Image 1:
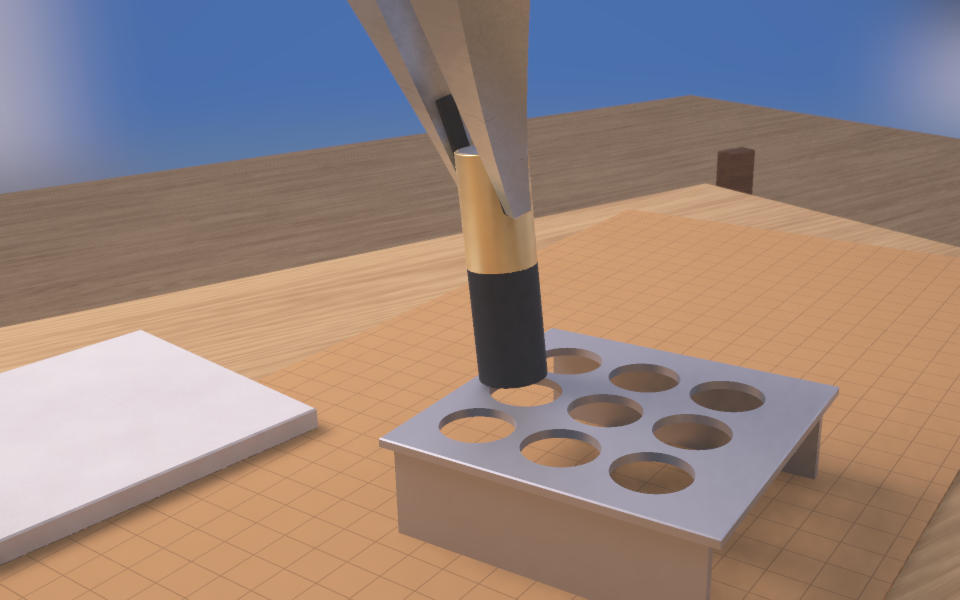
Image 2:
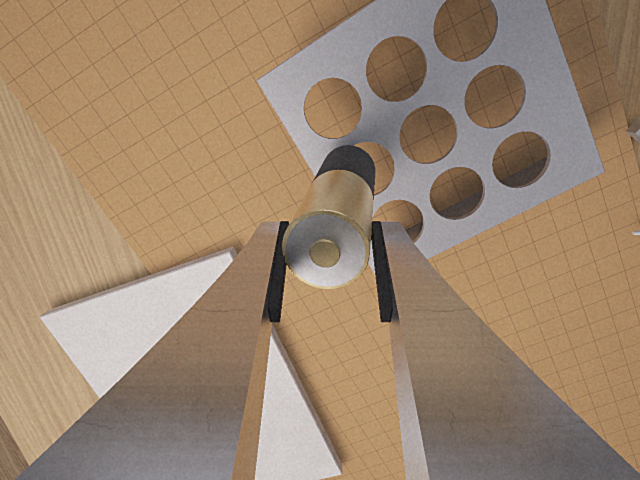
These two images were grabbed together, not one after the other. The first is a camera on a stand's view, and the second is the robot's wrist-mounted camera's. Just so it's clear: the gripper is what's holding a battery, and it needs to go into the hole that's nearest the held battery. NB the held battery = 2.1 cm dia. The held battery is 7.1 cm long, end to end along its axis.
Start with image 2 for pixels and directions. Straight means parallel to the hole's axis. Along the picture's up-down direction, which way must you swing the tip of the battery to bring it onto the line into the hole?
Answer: Downward

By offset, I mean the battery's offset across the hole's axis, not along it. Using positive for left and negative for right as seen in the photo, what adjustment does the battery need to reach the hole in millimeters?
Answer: -7.2 mm

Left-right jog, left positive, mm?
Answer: -7.2 mm

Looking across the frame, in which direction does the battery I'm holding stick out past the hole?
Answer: To the left.

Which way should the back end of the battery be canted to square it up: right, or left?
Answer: It should be canted right.

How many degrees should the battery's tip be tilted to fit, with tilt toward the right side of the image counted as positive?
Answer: -5°

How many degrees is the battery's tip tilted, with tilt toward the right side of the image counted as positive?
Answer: 5°
